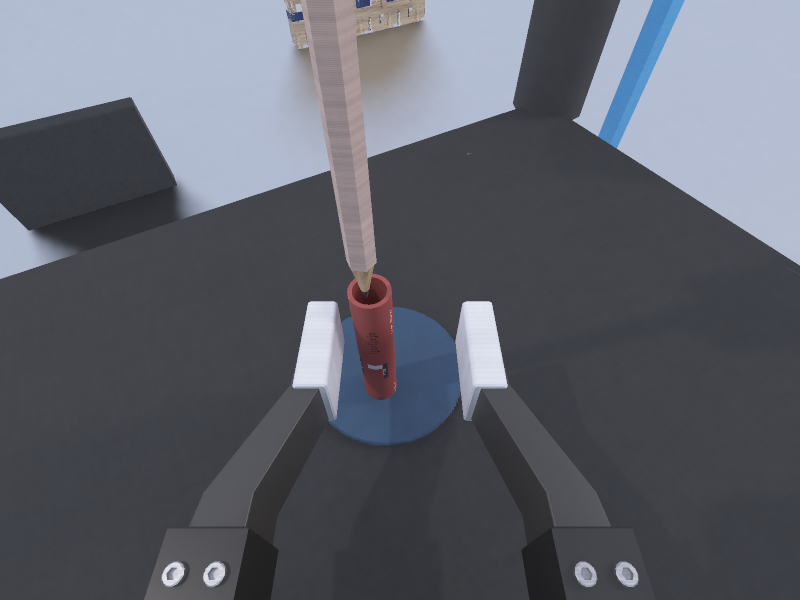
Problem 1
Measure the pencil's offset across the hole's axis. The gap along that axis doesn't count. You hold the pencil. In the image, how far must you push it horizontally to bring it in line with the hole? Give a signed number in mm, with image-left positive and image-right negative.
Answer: -1.2 mm
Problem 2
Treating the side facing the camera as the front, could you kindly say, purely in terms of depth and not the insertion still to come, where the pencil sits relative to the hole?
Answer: In front of it
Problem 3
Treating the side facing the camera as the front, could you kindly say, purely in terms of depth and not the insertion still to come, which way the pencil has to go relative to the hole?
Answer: Toward the back
